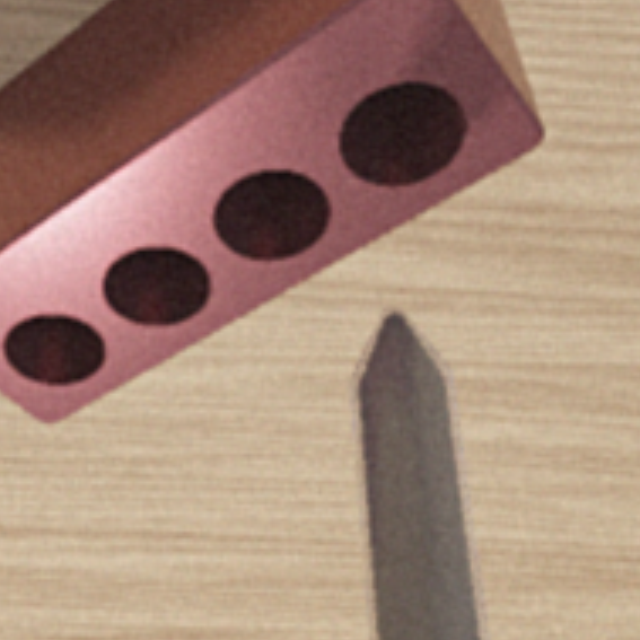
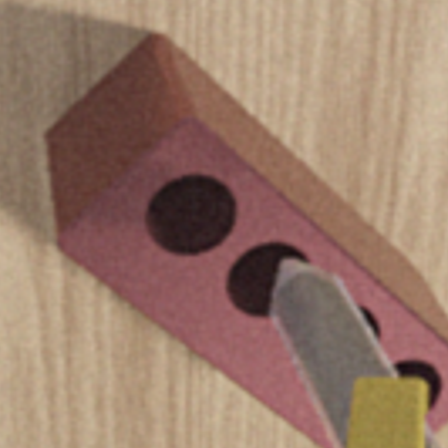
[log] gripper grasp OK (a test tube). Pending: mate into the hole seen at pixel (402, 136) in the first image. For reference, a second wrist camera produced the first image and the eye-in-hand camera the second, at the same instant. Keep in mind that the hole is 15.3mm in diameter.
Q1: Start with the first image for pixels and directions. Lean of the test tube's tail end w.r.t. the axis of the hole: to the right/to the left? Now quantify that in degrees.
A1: 3° left
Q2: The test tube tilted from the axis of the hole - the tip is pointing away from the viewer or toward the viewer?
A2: Toward
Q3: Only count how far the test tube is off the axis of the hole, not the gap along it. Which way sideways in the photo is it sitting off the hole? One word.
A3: left
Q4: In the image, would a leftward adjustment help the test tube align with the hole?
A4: No
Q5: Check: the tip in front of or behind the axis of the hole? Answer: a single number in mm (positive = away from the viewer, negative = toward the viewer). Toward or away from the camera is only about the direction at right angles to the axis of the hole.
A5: 11.1
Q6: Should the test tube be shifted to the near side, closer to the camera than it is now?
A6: Yes
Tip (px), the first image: (393, 314)
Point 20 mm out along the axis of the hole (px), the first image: (425, 246)
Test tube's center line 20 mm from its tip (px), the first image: (408, 450)
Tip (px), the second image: (288, 266)
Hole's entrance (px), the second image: (192, 215)
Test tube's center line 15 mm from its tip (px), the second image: (318, 321)
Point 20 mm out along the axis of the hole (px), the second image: (212, 277)
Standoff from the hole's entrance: 18.2 mm
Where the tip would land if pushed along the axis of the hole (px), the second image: (264, 212)
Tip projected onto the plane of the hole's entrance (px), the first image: (376, 215)
